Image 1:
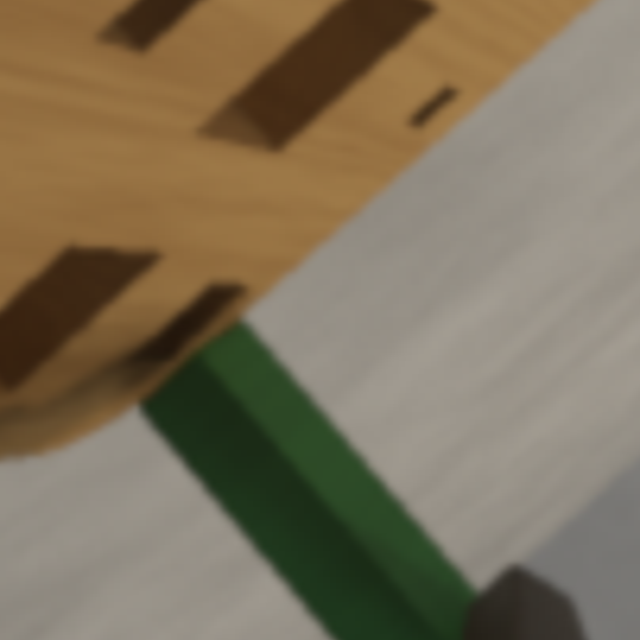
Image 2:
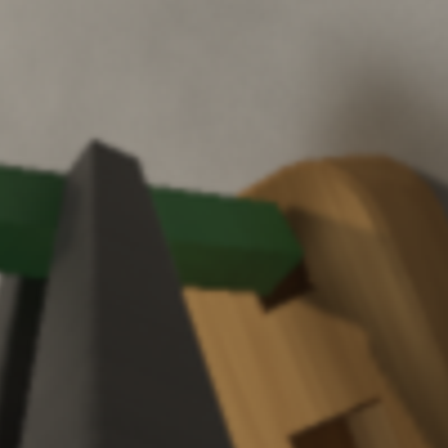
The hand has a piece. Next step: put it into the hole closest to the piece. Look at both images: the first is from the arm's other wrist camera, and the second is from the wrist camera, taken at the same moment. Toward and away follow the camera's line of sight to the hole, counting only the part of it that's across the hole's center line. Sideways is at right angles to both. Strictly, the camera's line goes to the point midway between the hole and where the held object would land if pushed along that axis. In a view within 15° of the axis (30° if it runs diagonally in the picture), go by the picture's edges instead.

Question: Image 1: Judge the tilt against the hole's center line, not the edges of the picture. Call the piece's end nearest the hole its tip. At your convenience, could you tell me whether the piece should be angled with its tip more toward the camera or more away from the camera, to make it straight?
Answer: Away
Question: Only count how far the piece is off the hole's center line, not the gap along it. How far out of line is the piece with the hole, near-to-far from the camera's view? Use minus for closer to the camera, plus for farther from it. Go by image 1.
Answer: +2.3 mm
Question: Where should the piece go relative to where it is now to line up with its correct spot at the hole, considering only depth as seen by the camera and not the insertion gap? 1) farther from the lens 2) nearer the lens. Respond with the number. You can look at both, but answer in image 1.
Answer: 2
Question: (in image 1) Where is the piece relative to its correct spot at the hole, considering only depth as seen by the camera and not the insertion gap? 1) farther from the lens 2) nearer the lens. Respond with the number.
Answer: 1
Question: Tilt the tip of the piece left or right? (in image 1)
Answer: Right
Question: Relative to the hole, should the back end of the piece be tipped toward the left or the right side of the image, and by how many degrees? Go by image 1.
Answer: Toward the left side, 3 degrees
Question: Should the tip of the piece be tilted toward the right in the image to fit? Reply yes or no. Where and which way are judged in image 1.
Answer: yes
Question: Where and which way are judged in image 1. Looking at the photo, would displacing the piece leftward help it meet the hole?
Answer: No
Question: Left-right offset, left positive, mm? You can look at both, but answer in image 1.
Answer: 1.9 mm
